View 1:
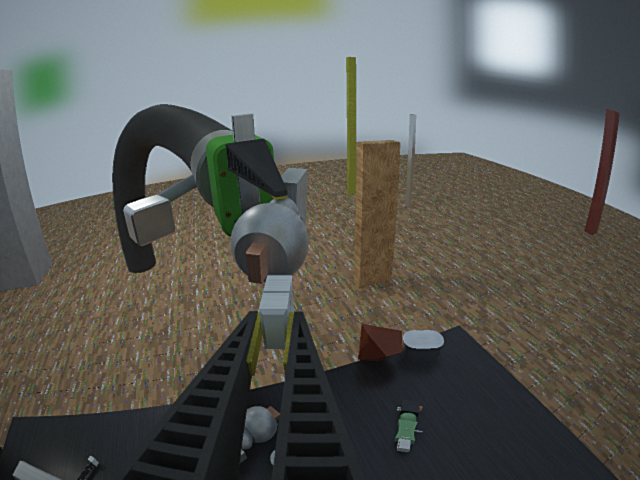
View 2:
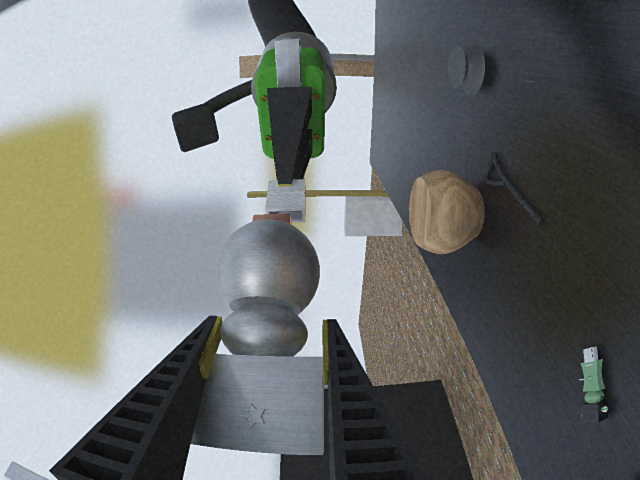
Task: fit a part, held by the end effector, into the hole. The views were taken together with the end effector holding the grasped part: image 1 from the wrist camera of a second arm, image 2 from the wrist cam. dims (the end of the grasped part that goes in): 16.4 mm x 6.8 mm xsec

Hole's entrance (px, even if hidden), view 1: (281, 295)
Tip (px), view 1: (253, 269)
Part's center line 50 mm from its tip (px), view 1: (281, 224)
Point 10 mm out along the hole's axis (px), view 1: (283, 282)
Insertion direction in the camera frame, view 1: [0.00, 0.43, -0.90]
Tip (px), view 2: (272, 218)
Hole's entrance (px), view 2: (285, 216)
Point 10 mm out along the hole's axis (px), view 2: (284, 230)
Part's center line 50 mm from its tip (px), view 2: (263, 329)
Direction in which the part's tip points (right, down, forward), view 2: [0.00, -0.85, 0.52]
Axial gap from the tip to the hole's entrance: 15 mm
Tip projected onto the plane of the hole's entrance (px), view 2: (275, 195)
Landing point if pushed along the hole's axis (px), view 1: (247, 287)
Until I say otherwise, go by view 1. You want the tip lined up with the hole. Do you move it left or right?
Right
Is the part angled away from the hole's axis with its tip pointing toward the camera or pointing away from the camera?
Away
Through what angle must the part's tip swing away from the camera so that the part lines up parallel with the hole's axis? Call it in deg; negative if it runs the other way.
-4
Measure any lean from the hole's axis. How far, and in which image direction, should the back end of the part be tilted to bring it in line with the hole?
8° to the left
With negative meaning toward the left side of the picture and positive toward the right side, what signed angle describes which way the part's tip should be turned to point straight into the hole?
+8°
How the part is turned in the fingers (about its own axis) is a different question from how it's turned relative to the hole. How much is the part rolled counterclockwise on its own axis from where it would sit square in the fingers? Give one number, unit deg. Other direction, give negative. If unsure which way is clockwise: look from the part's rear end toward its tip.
3
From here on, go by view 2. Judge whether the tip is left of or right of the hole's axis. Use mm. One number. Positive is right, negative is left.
-6
